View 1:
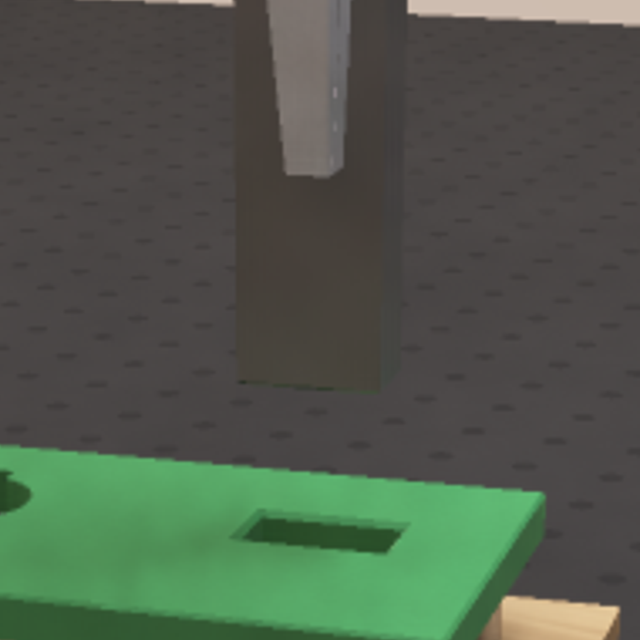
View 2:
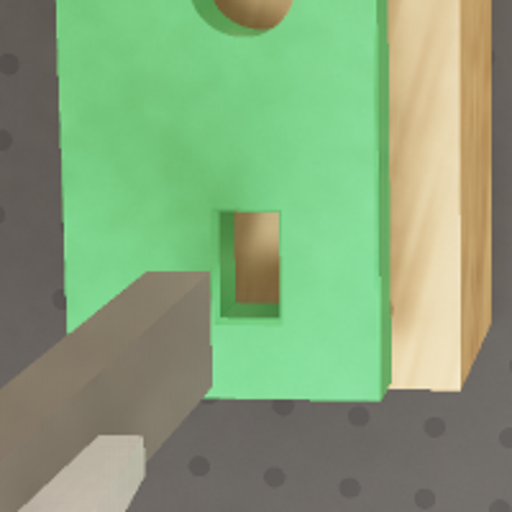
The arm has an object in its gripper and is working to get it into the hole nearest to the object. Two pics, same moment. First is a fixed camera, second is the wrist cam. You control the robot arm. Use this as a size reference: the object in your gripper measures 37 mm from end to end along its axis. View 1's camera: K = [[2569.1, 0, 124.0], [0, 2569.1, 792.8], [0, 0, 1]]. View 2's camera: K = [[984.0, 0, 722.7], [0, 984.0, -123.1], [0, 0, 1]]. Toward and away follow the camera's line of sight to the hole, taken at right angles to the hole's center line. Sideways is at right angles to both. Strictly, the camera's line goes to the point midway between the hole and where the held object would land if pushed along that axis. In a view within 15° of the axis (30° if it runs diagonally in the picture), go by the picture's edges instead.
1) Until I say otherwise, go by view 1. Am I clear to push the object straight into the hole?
Yes. It's lined up and straight, so guide it straight in.
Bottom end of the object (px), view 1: (318, 379)
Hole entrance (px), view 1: (321, 531)
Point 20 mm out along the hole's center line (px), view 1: (321, 335)
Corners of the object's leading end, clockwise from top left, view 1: (242, 384), (263, 365), (395, 375), (376, 394)
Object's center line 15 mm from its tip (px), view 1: (319, 226)
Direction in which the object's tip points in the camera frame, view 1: [0.03, 0.90, 0.43]
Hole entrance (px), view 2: (247, 267)
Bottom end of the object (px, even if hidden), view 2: (181, 327)
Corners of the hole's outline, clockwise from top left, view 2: (215, 213), (276, 214), (278, 321), (218, 320)
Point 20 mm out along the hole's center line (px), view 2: (163, 348)
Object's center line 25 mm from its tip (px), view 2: (37, 466)
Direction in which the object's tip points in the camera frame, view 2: [0.00, -0.08, 1.00]
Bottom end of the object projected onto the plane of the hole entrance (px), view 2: (245, 266)
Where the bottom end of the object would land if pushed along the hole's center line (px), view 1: (318, 531)

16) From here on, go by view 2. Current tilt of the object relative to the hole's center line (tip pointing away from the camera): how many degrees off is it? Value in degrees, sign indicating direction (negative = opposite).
0
